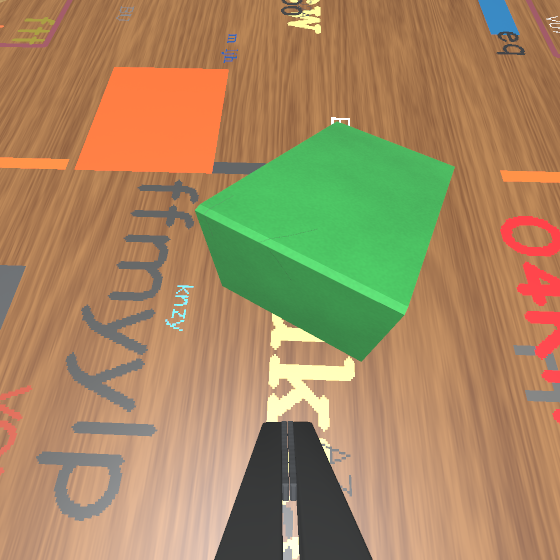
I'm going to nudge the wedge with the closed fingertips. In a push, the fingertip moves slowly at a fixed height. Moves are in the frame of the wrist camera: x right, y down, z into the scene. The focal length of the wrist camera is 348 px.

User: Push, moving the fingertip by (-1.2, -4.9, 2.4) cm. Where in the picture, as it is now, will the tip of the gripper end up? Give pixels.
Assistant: (249, 241)

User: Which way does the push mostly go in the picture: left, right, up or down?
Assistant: up

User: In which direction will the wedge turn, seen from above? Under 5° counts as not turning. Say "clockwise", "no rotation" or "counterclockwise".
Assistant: clockwise

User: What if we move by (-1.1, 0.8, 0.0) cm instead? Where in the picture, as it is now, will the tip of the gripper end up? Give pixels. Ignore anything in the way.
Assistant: (241, 460)
